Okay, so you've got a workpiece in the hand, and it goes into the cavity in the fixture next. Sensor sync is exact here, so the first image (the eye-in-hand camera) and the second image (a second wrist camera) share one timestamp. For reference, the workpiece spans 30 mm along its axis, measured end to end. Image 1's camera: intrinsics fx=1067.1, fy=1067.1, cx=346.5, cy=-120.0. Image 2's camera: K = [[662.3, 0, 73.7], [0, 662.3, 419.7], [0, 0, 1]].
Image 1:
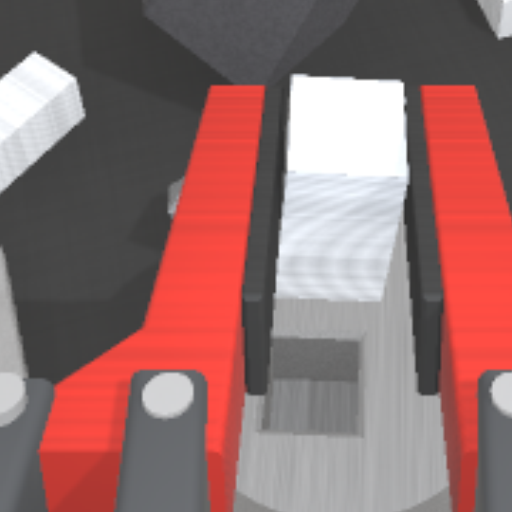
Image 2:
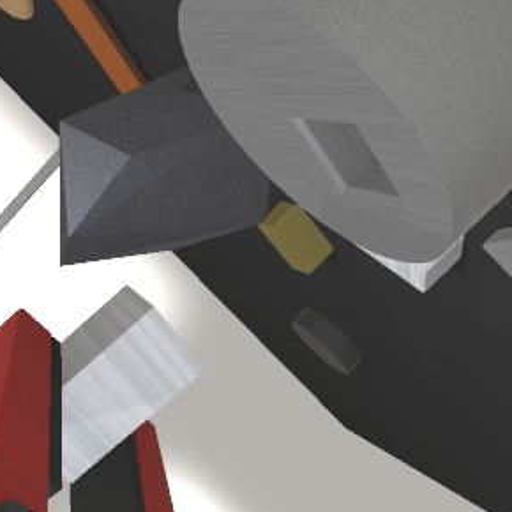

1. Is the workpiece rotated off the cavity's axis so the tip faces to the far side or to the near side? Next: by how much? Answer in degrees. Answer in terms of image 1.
0 degrees
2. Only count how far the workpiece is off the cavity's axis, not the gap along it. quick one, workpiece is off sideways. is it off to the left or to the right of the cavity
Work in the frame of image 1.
to the right
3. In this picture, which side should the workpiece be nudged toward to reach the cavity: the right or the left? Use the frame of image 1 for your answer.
It should be nudged toward the left.
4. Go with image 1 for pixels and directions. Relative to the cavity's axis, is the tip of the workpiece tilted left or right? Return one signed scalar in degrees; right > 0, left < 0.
-5
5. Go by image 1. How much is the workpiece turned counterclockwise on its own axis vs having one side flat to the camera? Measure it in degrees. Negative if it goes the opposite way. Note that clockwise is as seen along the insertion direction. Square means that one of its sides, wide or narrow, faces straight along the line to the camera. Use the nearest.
7
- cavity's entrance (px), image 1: [312, 380]
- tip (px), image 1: [328, 251]
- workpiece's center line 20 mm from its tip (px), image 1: [340, 170]
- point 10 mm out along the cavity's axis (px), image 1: [311, 351]
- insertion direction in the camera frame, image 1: [0.00, 0.77, 0.64]
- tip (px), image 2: [164, 325]
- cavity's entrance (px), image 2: [347, 162]
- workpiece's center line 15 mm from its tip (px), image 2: [99, 382]
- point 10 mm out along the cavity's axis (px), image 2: [302, 207]
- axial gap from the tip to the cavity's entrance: 40 mm
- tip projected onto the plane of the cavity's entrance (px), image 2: [338, 148]
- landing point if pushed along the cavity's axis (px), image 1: [330, 380]
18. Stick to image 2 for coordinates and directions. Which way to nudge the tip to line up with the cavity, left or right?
right
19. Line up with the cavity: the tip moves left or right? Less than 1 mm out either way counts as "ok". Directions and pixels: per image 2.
right
